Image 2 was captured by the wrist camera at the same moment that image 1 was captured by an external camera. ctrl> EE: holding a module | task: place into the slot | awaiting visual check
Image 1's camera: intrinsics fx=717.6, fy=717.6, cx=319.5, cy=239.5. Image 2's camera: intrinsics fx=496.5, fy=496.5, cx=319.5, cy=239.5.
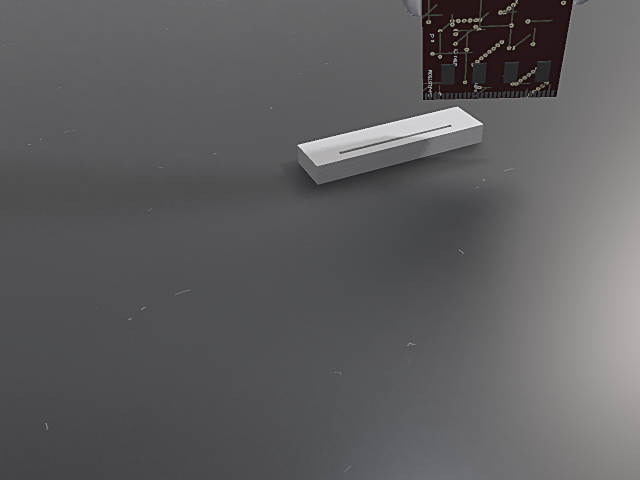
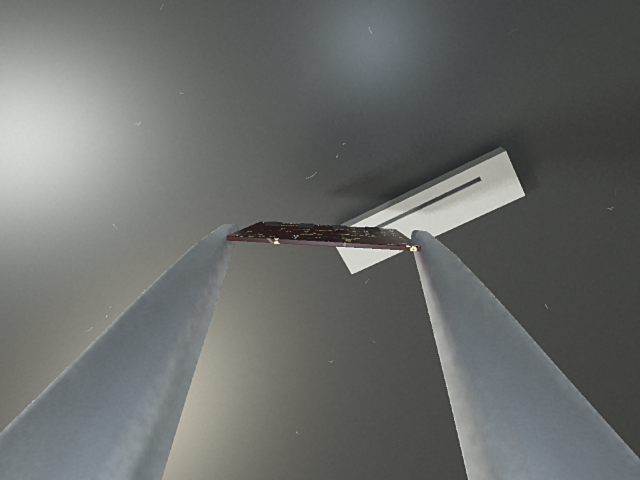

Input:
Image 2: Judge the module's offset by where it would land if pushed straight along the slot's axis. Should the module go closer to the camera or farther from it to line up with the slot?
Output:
Closer
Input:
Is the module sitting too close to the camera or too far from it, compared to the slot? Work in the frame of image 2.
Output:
Too far
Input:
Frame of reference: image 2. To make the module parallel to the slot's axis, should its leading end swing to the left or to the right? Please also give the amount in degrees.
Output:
Right, 4 deg
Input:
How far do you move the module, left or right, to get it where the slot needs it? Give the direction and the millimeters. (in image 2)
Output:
42.9 mm right
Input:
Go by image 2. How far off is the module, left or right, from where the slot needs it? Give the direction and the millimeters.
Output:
42.9 mm left
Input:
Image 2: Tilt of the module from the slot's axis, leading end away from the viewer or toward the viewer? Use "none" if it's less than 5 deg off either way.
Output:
Away
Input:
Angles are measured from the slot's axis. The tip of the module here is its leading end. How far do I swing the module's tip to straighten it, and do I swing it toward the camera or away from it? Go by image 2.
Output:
16°, toward the camera
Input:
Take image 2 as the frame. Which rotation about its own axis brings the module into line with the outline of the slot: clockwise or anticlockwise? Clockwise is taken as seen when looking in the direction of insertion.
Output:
Anticlockwise
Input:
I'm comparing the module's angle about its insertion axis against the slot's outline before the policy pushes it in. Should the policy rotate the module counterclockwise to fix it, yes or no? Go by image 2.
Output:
Yes.
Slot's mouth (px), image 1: [396, 138]
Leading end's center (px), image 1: [488, 97]
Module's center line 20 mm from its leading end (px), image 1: [491, 63]
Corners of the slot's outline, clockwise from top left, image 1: [339, 151], [448, 124], [450, 126], [341, 153]
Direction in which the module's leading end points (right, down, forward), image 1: [0.12, 0.62, 0.77]
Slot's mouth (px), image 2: [419, 207]
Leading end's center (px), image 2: [327, 226]
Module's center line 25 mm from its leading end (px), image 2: [326, 231]
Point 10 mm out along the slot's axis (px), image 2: [421, 214]
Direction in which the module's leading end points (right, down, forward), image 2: [0.04, -0.10, 0.99]
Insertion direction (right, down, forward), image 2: [0.10, -0.37, 0.92]
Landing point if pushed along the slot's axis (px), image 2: [330, 212]
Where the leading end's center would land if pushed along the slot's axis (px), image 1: [484, 135]
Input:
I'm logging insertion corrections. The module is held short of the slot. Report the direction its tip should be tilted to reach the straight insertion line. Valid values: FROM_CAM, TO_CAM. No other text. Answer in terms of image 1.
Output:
TO_CAM
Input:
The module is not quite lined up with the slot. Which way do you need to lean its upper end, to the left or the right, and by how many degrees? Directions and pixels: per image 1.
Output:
To the right, 2°
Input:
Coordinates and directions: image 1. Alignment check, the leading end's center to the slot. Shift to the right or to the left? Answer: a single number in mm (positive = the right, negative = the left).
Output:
-42.3
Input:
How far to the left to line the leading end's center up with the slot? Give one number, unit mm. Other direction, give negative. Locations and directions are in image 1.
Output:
42.3
